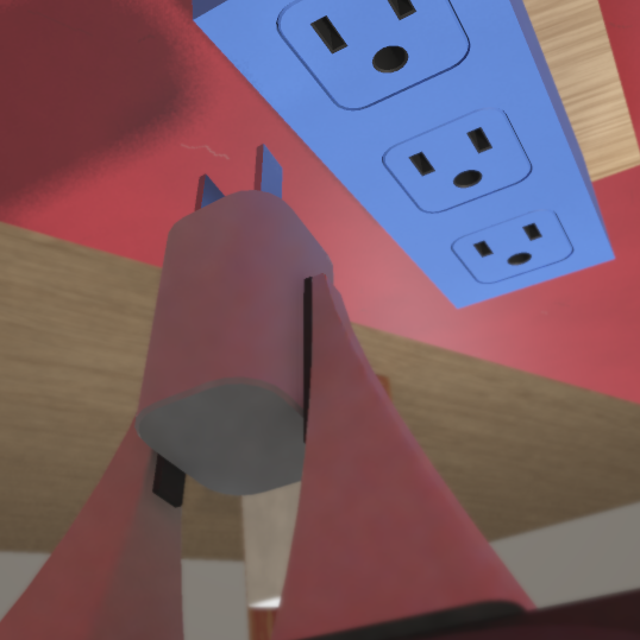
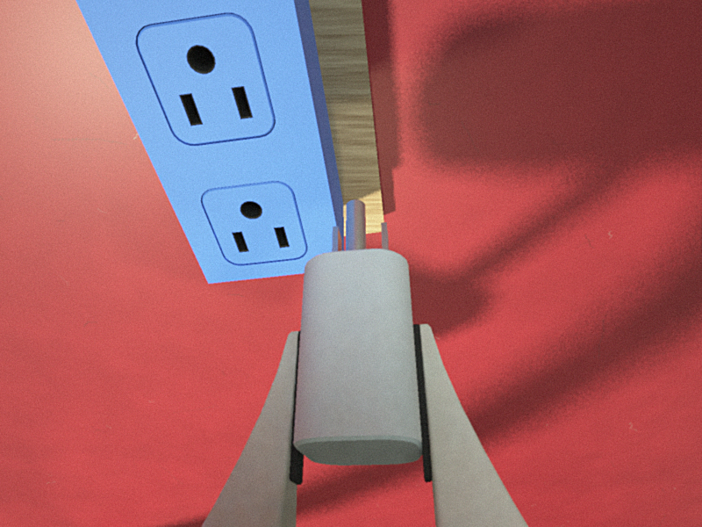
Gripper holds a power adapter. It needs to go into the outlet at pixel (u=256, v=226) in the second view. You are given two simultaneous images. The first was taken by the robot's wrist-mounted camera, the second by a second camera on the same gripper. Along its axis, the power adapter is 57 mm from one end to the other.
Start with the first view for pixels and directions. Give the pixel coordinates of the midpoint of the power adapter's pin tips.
(256, 190)
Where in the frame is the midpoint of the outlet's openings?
(376, 38)
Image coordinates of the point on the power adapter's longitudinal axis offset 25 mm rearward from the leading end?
(250, 284)
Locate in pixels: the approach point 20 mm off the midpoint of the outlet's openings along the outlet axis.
(392, 129)
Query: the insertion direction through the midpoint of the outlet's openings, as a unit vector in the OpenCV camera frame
[-0.09, -0.90, 0.43]
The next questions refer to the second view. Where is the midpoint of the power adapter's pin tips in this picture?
(358, 218)
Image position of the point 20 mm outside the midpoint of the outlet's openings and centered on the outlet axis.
(246, 273)
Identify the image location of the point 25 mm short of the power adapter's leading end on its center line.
(359, 306)
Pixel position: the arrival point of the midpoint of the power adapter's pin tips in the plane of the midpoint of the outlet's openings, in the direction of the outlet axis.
(357, 190)
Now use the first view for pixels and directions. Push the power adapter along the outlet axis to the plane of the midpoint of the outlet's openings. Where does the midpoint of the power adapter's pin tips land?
(252, 136)
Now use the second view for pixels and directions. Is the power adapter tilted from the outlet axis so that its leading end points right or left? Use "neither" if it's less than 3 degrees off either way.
neither
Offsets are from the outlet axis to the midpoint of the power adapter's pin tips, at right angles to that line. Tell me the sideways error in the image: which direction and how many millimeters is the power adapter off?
Right, 27 mm
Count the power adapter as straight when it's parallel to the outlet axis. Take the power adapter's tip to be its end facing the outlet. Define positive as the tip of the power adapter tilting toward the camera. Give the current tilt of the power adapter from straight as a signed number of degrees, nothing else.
16
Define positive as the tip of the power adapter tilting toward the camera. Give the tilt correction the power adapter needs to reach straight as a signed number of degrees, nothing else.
-16
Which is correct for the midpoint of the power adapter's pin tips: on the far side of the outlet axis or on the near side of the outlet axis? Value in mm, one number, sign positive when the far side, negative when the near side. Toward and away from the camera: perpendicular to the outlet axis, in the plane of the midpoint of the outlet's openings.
-16
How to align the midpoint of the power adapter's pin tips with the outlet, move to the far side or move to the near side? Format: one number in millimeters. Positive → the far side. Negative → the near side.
16
